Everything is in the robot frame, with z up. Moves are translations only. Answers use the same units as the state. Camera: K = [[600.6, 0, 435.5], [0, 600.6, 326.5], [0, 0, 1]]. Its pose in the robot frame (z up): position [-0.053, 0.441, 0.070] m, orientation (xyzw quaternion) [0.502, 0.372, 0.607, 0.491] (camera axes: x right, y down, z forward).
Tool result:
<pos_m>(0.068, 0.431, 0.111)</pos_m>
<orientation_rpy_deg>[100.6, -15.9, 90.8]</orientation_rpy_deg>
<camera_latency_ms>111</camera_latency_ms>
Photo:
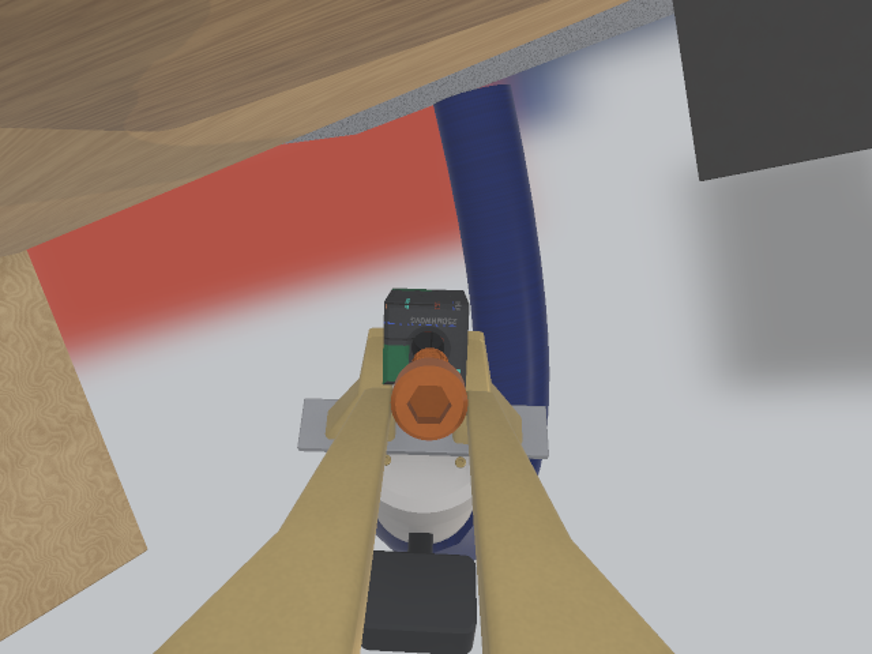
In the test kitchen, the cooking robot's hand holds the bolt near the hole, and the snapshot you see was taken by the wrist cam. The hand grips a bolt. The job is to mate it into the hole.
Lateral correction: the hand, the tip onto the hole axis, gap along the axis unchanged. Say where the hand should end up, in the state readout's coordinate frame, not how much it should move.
(0.068, 0.430, 0.112)

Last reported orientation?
[100.6, -15.9, 90.8]
